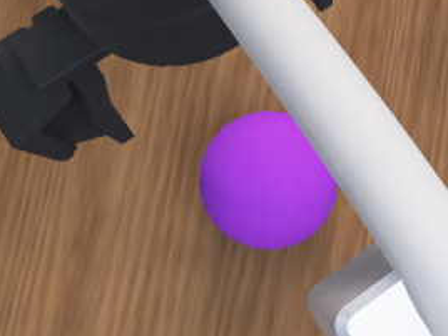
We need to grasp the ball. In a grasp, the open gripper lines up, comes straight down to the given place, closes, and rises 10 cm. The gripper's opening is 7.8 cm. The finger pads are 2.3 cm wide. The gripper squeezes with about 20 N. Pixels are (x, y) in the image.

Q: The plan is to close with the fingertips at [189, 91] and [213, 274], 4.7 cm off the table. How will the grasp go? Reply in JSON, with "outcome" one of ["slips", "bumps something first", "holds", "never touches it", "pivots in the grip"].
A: {"outcome": "slips"}
